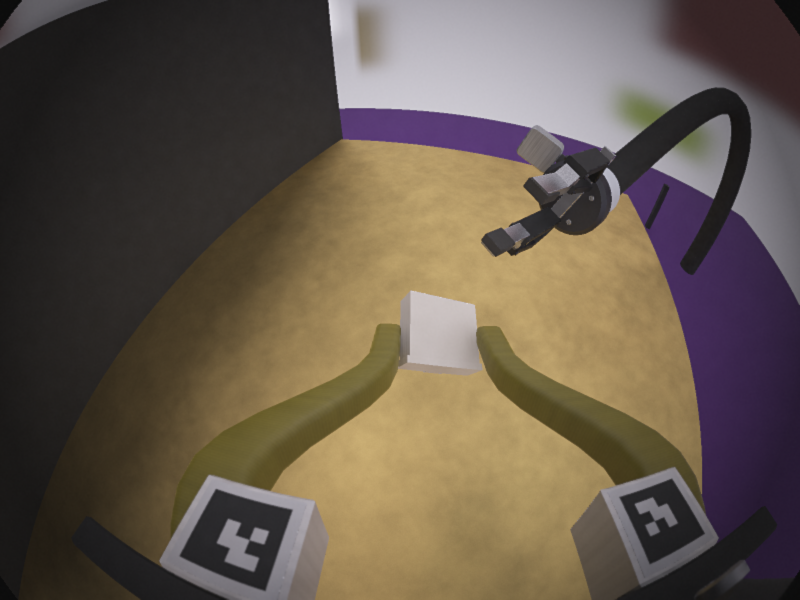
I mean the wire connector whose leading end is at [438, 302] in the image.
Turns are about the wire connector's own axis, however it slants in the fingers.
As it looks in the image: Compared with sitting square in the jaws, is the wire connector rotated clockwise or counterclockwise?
clockwise

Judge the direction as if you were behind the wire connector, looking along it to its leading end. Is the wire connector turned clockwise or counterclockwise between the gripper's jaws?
clockwise

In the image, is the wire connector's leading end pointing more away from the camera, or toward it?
away

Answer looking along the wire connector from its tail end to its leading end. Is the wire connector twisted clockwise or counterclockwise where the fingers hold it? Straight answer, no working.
clockwise
